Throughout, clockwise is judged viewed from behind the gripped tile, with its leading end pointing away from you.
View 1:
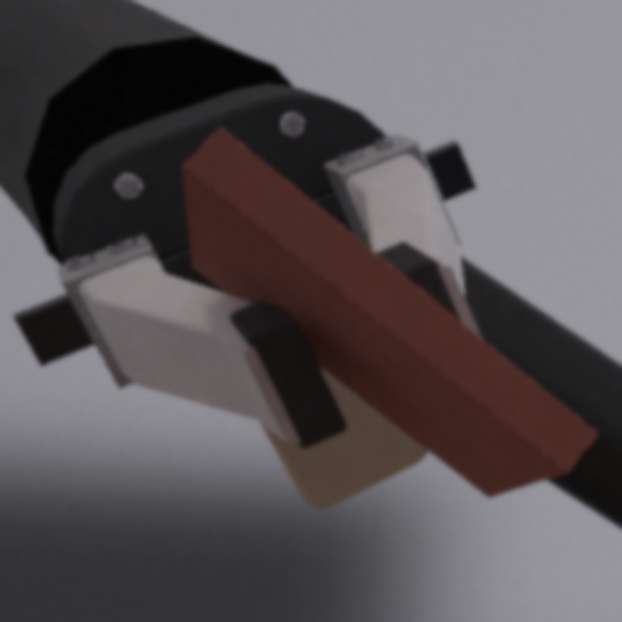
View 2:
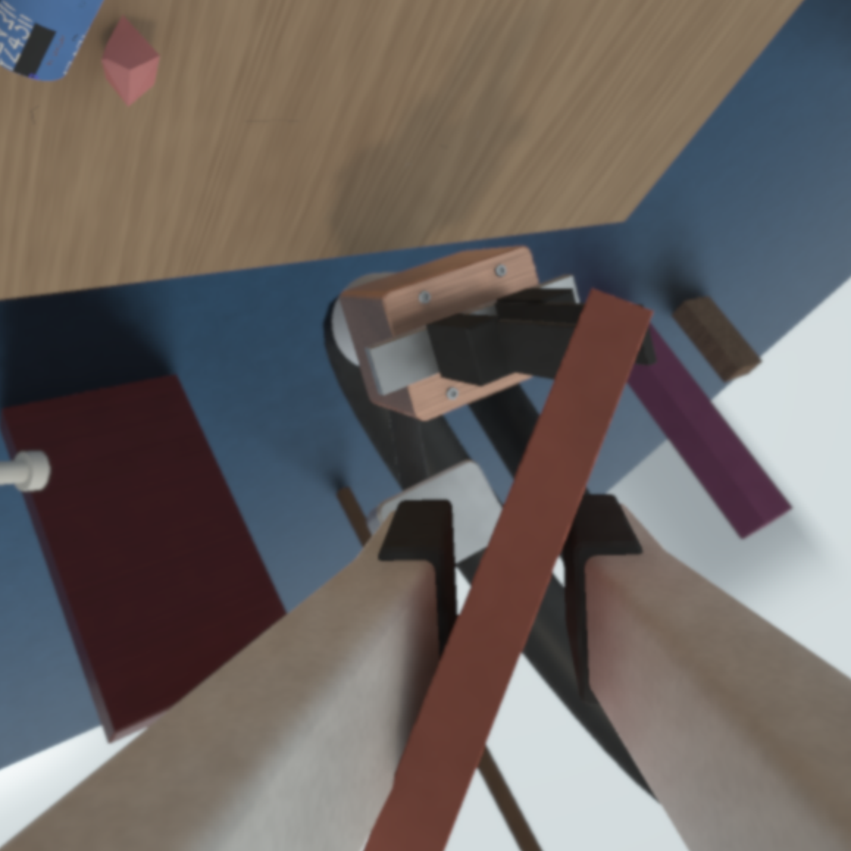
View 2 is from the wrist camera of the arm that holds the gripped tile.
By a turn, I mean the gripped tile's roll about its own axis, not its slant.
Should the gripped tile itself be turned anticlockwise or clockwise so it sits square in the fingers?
anticlockwise

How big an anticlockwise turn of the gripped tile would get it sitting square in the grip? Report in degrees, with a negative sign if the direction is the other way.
25
